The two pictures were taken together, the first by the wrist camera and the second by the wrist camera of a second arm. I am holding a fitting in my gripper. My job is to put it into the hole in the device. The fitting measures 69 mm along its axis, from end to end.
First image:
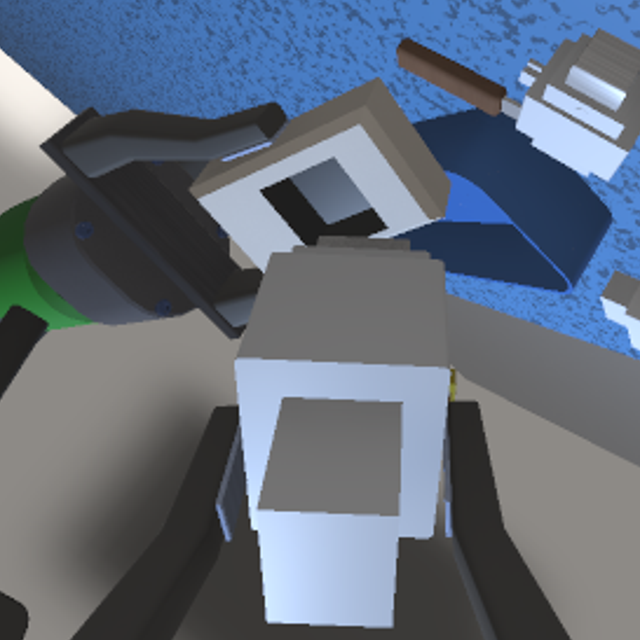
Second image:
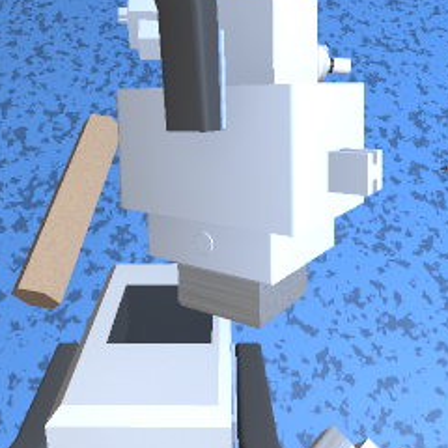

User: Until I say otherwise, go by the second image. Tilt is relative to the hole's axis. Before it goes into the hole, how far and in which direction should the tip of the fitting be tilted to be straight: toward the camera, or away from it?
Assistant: 11° away from the camera
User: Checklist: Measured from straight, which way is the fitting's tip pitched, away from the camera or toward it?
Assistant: The tip is pitched 11° toward the camera.
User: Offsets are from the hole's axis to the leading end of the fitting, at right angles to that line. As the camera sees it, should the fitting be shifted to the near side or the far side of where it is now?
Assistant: the far side
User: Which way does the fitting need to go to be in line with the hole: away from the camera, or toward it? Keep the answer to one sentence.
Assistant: It needs to go away from the camera.
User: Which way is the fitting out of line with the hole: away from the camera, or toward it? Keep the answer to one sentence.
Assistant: It is out of line toward the camera.
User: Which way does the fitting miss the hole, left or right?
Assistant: right
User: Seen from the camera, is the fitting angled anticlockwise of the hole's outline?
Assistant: No
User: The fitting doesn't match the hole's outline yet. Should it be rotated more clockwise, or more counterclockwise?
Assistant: It should be rotated more counterclockwise.
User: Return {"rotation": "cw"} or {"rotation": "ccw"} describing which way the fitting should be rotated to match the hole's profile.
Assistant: {"rotation": "ccw"}
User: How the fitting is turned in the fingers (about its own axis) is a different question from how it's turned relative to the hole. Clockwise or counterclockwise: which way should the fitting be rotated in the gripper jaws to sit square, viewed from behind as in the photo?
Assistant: Counterclockwise
